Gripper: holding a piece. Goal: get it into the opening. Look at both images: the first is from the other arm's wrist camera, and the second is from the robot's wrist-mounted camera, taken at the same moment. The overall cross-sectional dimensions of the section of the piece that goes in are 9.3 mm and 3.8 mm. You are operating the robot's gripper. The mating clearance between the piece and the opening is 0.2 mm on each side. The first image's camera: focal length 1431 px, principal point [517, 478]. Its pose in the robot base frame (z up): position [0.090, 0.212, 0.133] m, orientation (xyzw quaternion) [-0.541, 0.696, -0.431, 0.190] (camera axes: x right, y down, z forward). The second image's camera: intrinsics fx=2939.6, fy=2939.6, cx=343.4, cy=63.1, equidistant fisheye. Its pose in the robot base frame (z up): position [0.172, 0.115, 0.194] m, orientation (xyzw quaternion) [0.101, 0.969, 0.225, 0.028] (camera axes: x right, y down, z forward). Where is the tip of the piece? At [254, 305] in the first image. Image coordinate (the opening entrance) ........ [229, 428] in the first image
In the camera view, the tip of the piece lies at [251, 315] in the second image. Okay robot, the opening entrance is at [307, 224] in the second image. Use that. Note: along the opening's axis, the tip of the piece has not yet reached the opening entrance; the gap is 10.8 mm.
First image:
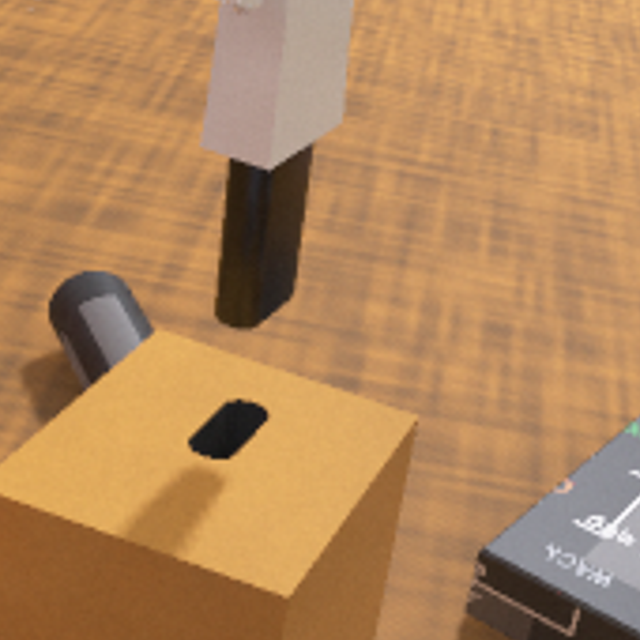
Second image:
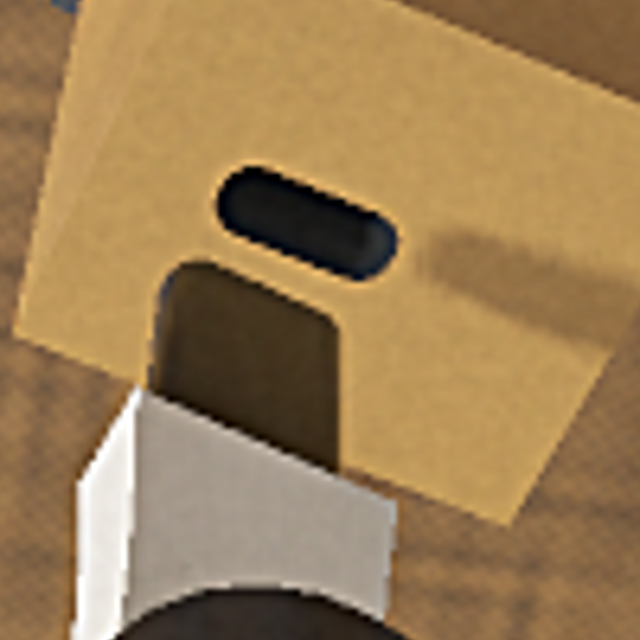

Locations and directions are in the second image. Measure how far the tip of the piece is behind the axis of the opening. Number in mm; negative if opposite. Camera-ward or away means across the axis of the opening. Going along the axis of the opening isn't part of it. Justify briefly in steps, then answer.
The second image: leading end at [251, 315], opening at [307, 224]
The first image: leading end at [254, 305], opening at [229, 428]
Let g be the gap along the axis, d the offset away from the second image's camera, and s the offset to the right in the second image
s ≈ -2.5 mm
In the second image it looks 4.4 mm out along the axis: 0.49 g + 0.87 d + 0.01 s = 4.4
In the first image it looks 10.3 mm out along the axis: 0.83 g + 0.01 d - 0.56 s = 10.3
Solving: g = 10.7 mm, d = -1.0 mm
Answer: -1.0
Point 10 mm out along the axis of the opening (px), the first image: [240, 326]
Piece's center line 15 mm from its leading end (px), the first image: [274, 133]
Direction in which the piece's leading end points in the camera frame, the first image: [-0.20, 0.81, 0.56]
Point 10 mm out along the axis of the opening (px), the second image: [302, 326]
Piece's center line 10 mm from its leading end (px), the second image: [243, 431]
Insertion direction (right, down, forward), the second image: [0.01, -0.44, 0.90]
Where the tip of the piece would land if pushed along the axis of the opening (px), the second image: [258, 206]
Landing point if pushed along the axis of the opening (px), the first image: [242, 414]

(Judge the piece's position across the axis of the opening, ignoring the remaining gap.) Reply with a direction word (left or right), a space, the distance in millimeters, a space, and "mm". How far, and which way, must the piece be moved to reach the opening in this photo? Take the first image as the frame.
left 0.9 mm
